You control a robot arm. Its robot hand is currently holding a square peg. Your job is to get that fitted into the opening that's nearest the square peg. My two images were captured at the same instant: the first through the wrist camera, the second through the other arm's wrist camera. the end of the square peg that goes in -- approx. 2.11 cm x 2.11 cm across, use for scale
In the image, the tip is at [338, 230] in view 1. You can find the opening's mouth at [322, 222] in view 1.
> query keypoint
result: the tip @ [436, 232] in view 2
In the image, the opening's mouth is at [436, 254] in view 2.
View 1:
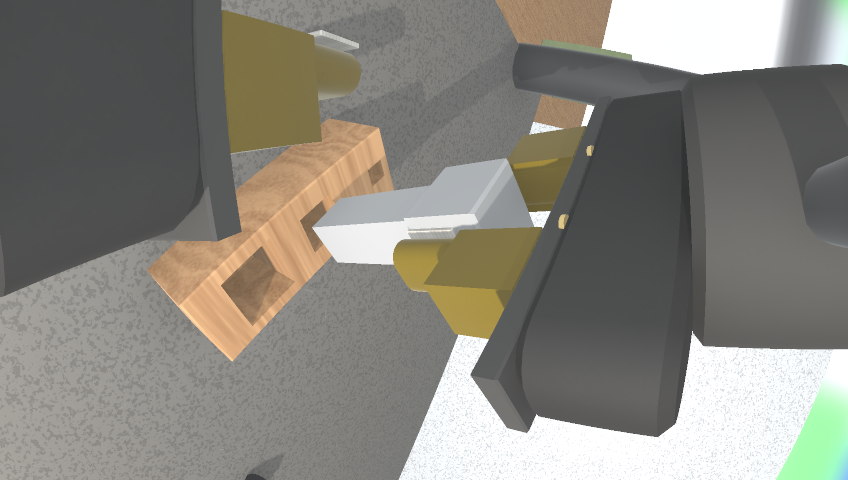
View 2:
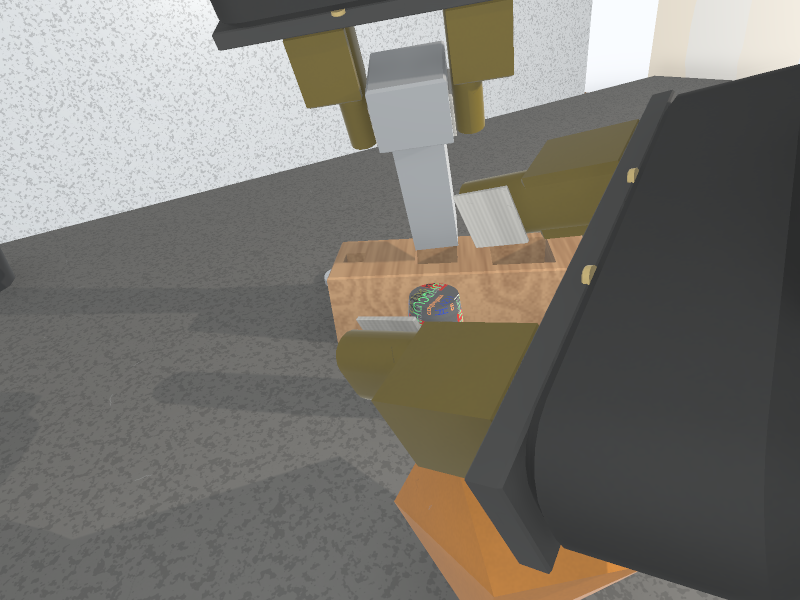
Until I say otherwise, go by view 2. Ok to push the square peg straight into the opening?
No. Swing the square peg's rear end 5.3 degrees right and 21.3 degrees farther from the camera, pivoting on its tip. Shift the square peg 0.8 mm left and 0.7 mm farther from the camera. Then guide it straight in.

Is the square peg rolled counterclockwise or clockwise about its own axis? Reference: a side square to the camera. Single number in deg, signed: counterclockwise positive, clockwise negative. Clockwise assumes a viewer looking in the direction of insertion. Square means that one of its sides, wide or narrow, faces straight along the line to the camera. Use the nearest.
-6.3
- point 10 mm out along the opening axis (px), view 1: [336, 228]
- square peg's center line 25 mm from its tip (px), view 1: [374, 228]
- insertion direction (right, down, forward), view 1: [-0.82, -0.31, 0.48]
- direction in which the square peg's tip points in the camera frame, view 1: [-0.75, 0.02, 0.66]
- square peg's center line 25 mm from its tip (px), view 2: [429, 194]
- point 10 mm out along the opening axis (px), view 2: [435, 236]
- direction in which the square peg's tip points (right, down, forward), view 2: [0.19, 0.61, 0.77]
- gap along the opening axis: 12.1 mm
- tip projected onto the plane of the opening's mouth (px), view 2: [437, 254]
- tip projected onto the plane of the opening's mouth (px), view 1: [321, 222]
